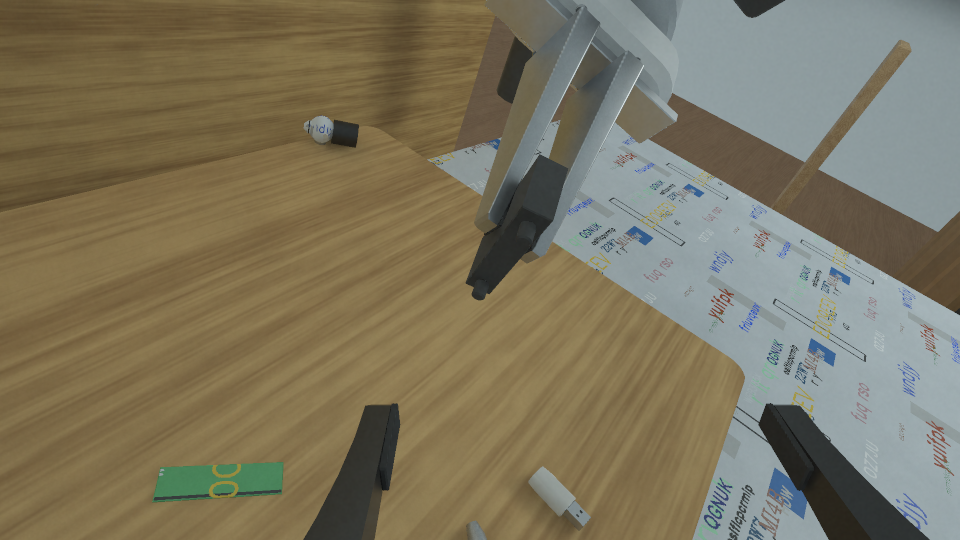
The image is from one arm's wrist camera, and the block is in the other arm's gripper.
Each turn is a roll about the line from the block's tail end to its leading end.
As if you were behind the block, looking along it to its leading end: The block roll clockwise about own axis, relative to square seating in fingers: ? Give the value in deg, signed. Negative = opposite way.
+14

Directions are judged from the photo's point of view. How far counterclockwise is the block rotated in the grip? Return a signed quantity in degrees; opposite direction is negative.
+14
